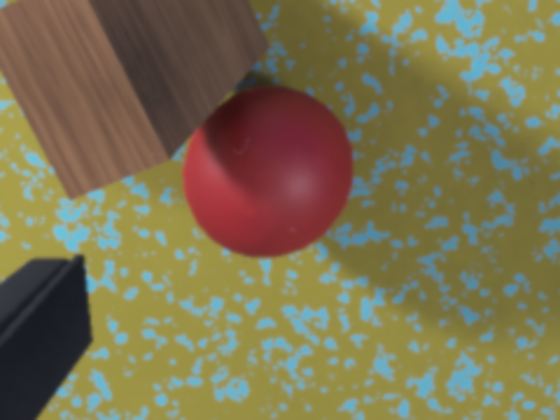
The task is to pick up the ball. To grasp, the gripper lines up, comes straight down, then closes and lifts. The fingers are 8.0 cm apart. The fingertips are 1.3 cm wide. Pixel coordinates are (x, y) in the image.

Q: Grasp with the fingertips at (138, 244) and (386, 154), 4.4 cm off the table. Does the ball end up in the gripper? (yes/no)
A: no
